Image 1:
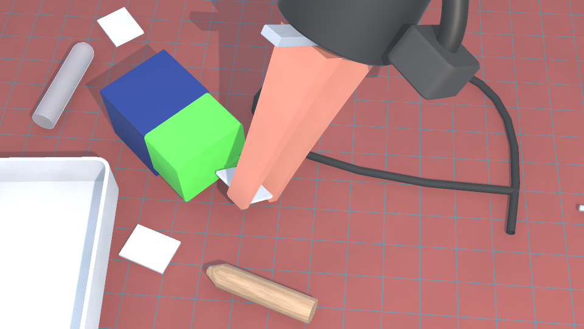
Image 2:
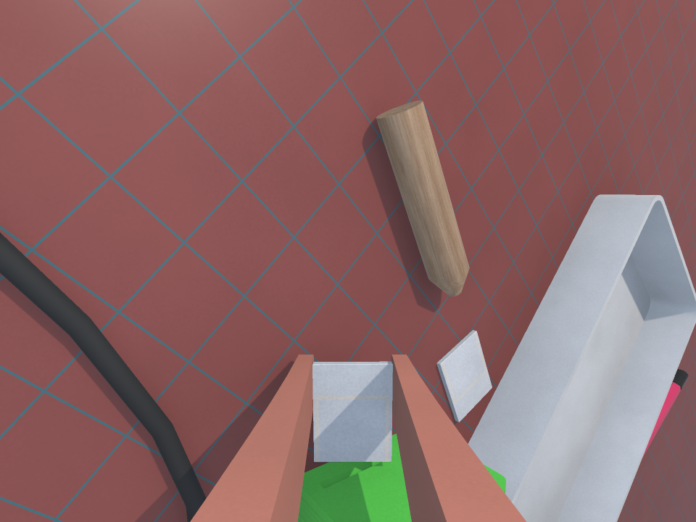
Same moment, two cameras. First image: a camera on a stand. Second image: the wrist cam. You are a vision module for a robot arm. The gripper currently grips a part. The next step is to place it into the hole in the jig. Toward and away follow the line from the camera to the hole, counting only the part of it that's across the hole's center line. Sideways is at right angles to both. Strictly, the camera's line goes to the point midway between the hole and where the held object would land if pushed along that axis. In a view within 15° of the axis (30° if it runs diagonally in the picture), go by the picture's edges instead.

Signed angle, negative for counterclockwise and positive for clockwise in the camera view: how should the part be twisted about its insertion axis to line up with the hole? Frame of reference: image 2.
-36°
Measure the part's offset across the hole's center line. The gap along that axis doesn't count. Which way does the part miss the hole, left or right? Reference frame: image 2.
left
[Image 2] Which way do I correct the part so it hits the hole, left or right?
right
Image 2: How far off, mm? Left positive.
0.8 mm
